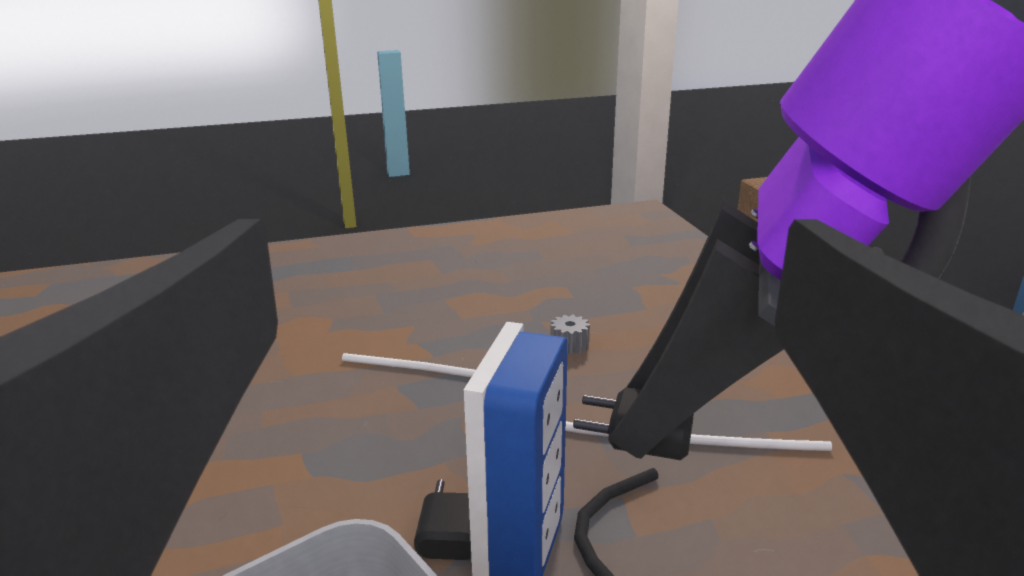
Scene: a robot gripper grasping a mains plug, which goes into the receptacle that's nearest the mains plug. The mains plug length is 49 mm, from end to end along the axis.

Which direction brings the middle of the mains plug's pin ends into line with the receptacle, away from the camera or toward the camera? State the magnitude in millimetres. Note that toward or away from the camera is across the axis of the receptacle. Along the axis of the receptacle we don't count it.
Hard to tell from this view: probably between 6.0 mm toward and 4.0 mm away. I'd look again from closer, or from another side.

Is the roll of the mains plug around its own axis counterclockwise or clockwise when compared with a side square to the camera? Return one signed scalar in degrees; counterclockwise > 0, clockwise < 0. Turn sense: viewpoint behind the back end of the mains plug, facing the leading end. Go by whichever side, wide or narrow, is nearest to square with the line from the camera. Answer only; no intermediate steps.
35

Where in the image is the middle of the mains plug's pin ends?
(578, 411)

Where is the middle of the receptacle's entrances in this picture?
(553, 407)

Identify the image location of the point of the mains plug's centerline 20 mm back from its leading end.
(623, 418)

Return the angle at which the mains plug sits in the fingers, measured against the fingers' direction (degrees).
61

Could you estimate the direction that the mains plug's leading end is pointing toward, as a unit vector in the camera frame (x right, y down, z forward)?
[-0.96, -0.12, 0.26]

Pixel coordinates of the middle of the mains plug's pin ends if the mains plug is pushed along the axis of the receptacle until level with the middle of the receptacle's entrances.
(553, 407)

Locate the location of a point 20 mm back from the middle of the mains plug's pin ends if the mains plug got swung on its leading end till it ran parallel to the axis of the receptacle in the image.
(623, 418)

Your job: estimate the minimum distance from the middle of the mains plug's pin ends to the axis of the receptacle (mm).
0.2
